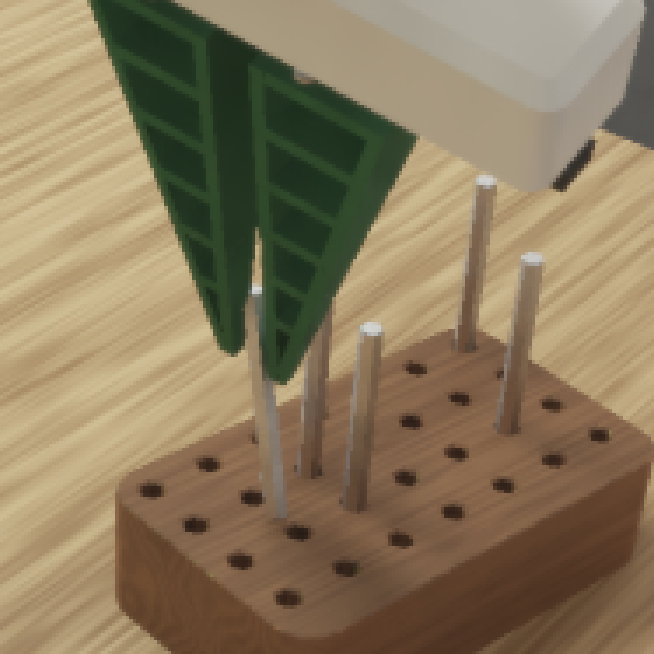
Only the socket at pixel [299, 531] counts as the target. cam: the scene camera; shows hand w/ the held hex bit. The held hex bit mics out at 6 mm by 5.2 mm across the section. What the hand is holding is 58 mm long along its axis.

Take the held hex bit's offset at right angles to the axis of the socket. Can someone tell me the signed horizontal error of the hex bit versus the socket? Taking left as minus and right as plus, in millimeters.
-6 mm
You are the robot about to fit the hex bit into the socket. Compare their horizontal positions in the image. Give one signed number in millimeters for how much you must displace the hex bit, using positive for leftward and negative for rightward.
-6 mm
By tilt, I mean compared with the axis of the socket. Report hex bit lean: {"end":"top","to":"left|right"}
{"end":"top","to":"left"}
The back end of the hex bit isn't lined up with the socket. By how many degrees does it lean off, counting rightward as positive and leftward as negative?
-8.9°
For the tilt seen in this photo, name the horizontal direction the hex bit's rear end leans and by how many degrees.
Left, 8.9°
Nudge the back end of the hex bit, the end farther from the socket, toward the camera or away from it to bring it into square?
Toward the camera
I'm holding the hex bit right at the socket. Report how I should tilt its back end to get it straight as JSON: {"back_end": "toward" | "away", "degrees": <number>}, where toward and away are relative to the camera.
{"back_end": "toward", "degrees": 10.2}
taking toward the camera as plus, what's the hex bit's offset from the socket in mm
-3 mm
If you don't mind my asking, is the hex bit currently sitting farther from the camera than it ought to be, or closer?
farther
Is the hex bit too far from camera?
Yes
